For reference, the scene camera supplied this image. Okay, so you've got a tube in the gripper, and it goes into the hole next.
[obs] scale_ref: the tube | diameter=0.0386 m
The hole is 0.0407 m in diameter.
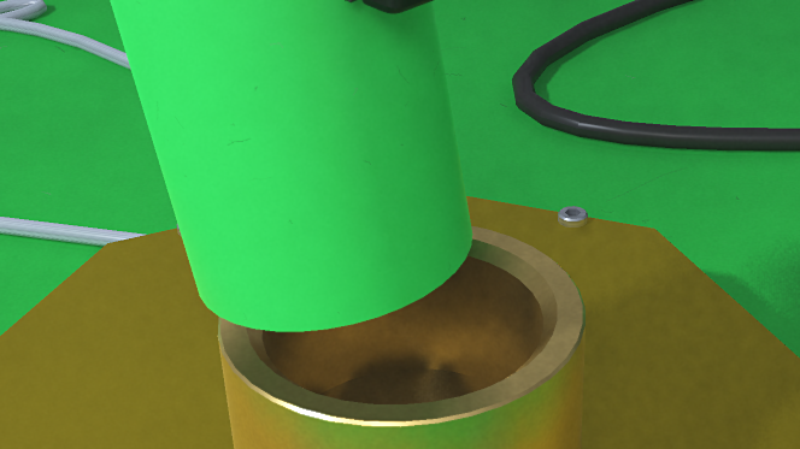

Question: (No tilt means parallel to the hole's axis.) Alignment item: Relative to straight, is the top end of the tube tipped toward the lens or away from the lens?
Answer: The top end is tipped 2° away from the lens.
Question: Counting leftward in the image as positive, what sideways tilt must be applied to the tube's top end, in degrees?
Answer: -7°
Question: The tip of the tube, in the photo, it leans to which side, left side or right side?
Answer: right
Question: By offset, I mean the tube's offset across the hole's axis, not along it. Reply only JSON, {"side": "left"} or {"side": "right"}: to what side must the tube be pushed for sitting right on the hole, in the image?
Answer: {"side": "right"}
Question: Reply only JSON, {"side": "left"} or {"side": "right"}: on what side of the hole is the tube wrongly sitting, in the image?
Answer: {"side": "left"}
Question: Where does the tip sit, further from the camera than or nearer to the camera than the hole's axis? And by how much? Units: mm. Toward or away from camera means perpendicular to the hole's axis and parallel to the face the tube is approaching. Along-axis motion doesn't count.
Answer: 1.1 mm nearer
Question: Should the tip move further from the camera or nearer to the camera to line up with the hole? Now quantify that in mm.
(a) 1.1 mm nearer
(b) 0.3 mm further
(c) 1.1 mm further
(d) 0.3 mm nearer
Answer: c
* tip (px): (335,253)
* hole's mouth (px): (402,310)
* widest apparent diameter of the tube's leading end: 279 px
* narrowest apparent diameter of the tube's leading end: 133 px
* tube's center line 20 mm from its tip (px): (304,122)
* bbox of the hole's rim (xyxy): [260, 238, 543, 395]
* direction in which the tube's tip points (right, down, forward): [0.13, 0.83, 0.54]
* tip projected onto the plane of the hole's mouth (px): (340,318)
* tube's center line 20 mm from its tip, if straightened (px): (324,122)
